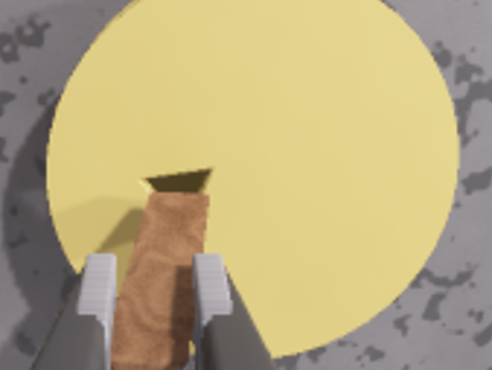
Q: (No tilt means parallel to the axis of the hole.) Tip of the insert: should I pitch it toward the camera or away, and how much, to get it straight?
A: Away, 6.0°
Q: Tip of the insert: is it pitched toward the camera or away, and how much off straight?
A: Toward, 6.0°
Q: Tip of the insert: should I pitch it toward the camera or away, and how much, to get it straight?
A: Away, 6.0°
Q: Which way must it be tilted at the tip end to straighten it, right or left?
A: left
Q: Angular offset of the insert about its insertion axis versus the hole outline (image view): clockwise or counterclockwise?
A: clockwise
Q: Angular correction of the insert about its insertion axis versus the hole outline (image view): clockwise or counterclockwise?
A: counterclockwise
